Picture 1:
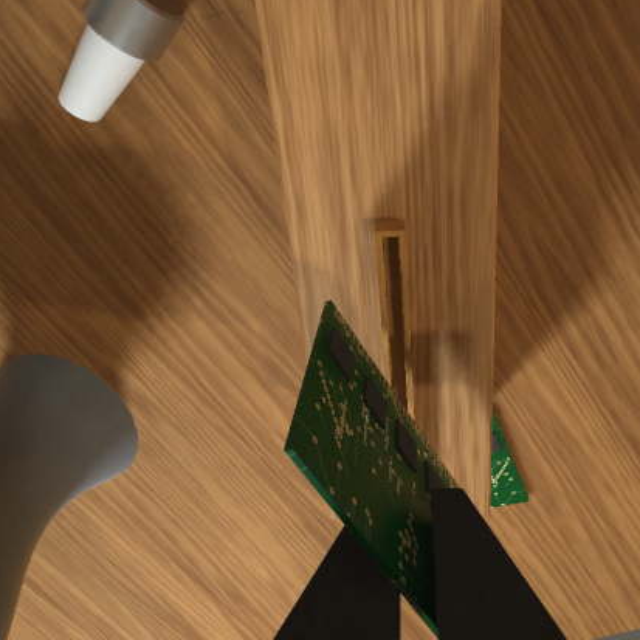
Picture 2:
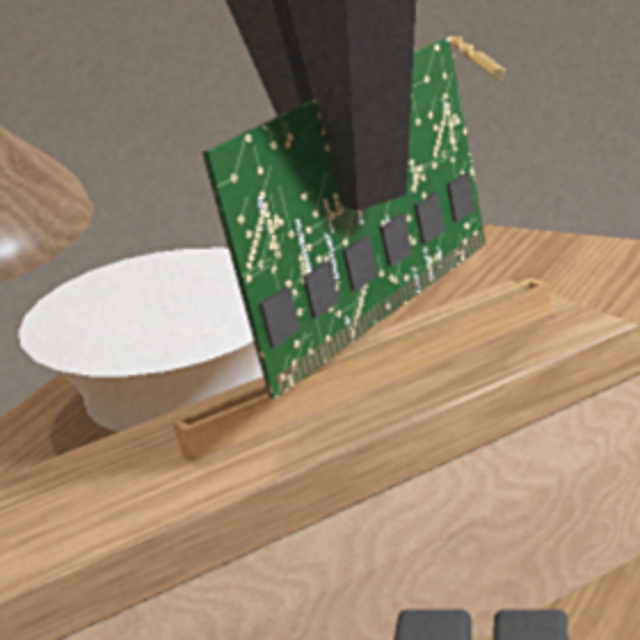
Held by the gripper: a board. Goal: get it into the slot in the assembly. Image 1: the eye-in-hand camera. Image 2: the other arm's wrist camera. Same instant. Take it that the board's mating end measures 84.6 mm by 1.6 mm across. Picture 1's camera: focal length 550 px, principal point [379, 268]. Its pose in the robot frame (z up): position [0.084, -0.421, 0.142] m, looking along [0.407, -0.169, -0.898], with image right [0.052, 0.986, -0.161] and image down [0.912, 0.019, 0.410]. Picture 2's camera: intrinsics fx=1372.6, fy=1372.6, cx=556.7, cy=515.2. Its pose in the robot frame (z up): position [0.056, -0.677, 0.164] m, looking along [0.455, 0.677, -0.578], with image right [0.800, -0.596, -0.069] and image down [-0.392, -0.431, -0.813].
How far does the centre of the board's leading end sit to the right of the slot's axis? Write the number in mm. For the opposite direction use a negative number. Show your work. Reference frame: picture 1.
Leading end at [416, 428], slot at [399, 394]
Gap along the axis ≈ 4.2 mm
Pushed straight in, it lands at [415, 417]
Its miss has a component of 15.8 px to the right
Scale that way ≈ 3.84 px/mm
Offset = 15.8 / 3.84 = 4.1 mm
Answer: 4.1

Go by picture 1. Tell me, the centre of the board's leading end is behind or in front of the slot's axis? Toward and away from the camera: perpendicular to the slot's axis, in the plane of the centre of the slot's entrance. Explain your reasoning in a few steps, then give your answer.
Picture 1: leading end at [416, 428], slot at [399, 394]
Picture 2: leading end at [389, 313], slot at [371, 347]
Let g be the gap along the axis, d the offset away from picture 1's camera, and s the offset to the right in picture 1
s ≈ 4.1 mm
In picture 1 it looks 8.5 mm out along the axis: 0.6 g + 0.8 d - 0.02 s = 8.5
In picture 2 it looks 6.4 mm out along the axis: 0.93 g + 0.14 d + 0.33 s = 6.4
Solving: g = 4.3 mm, d = 7.5 mm
Answer: behind

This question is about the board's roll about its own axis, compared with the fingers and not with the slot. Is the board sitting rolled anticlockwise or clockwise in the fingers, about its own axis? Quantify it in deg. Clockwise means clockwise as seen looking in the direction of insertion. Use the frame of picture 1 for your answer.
26 degrees anticlockwise

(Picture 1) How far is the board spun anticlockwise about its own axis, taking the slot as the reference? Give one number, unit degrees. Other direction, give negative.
26
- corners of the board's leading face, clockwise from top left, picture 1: [329, 308], [335, 305], [487, 528], [482, 530]
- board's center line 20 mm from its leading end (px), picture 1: [418, 489]
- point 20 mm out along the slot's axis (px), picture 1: [399, 449]
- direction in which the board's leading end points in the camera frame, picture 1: [0.04, -0.41, 0.91]
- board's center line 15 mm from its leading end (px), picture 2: [374, 247]
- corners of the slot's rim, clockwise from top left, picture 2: [182, 419], [528, 281], [538, 284], [189, 424]
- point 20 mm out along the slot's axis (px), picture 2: [351, 258]
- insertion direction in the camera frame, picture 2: [0.14, 0.86, 0.49]
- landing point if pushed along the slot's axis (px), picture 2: [392, 331]

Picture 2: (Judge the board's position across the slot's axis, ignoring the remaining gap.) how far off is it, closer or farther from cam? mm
farther, 6.8 mm

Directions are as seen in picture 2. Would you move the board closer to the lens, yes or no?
Yes
